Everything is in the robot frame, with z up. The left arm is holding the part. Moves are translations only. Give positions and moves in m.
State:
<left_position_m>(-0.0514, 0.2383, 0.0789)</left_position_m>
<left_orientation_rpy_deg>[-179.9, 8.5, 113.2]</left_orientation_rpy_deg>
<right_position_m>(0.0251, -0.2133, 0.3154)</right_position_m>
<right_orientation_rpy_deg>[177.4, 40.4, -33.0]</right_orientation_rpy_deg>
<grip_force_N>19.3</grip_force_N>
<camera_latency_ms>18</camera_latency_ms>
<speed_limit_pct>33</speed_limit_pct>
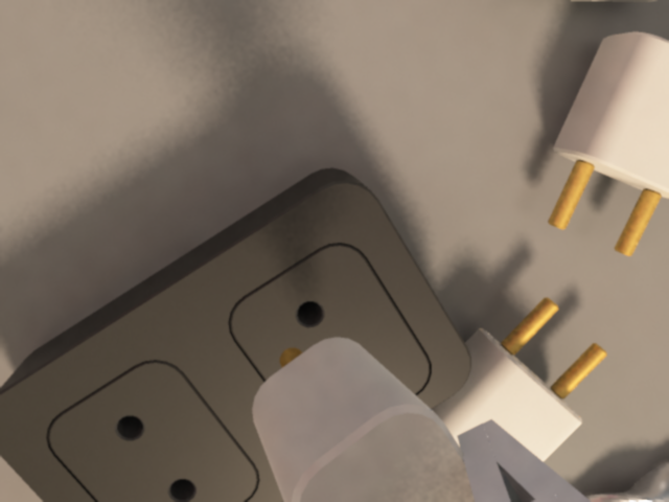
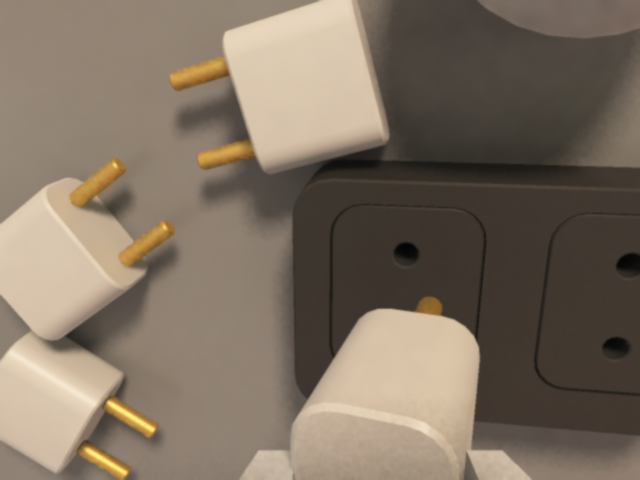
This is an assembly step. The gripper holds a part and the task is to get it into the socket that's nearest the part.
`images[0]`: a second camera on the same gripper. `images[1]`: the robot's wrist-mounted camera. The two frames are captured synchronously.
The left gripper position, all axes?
(-0.0514, 0.2383, 0.0789)

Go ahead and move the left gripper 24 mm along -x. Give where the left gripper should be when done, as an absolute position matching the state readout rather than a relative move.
(-0.0754, 0.2383, 0.0789)
